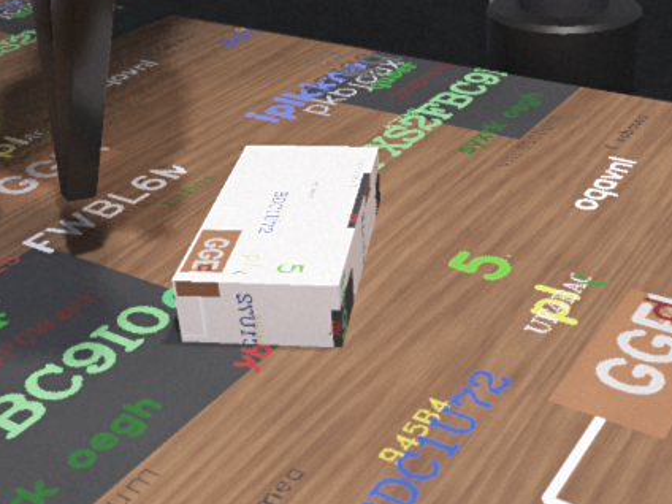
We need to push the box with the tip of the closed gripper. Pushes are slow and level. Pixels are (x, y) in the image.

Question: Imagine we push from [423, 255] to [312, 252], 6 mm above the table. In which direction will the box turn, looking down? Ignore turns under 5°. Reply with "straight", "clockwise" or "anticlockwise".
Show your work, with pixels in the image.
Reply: In the image, it goes mostly left.
The center of mass is at [289, 235]. Projected to the push's height, it's at [290, 250].
The push's line passes through the center of mass.
Pushing left, through the center of mass, slides it with almost no turn.
Answer: straight
